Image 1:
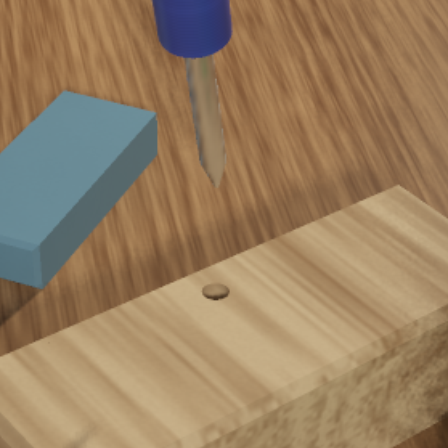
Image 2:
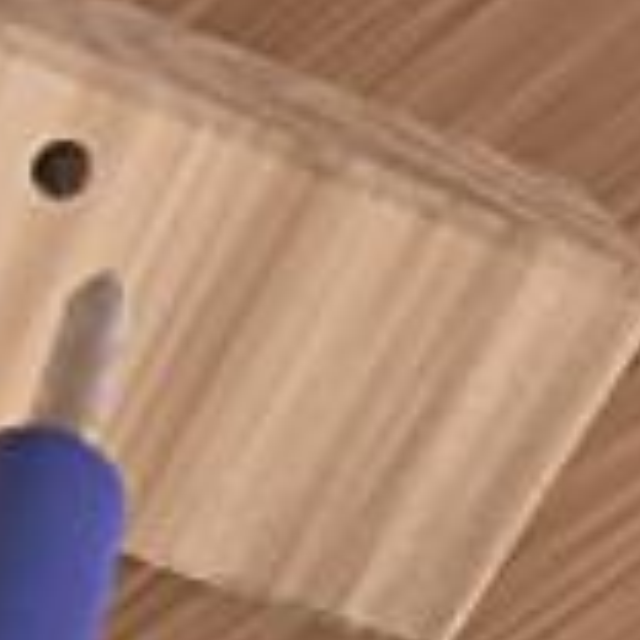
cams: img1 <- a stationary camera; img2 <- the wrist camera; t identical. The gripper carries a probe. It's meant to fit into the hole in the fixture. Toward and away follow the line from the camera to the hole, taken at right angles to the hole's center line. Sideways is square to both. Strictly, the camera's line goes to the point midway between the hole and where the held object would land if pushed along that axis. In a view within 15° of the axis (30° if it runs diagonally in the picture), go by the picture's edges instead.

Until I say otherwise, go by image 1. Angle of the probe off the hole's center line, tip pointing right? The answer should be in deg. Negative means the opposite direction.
6
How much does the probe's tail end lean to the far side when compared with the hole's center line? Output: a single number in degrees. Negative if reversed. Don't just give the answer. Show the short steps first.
If it were straight, the probe would be seen about 56° from end-on
It's seen about 41° from end-on
Its tail end leans 56 - 41 = 15° to the near side, so its tip points to the far side
Answer: -15
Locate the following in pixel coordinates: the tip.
(216, 186)
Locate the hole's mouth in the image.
(215, 291)
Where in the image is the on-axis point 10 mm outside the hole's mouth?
(216, 237)
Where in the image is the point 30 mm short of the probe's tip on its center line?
(195, 33)
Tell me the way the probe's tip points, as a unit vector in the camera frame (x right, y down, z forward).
[0.01, 0.58, 0.81]
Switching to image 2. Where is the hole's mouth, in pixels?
(62, 169)
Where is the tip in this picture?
(109, 272)
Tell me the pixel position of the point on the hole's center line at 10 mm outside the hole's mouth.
(85, 220)
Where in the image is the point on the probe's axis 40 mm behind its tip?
(6, 597)
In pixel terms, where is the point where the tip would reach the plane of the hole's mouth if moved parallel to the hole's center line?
(61, 170)
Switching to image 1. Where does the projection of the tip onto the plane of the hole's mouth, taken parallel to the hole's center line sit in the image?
(215, 291)
